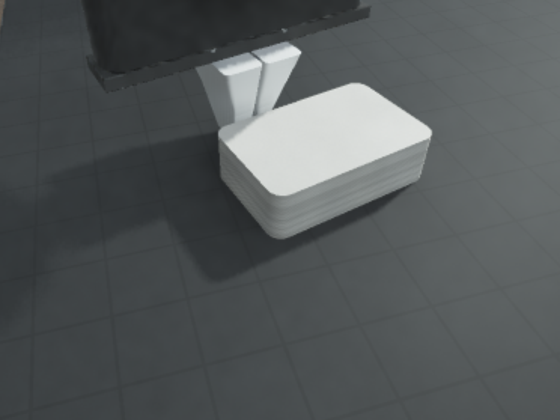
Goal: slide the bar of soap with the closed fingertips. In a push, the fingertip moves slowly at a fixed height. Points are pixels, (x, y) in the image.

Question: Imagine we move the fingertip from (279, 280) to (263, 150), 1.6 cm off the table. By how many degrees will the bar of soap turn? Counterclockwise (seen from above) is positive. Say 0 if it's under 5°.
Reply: -36
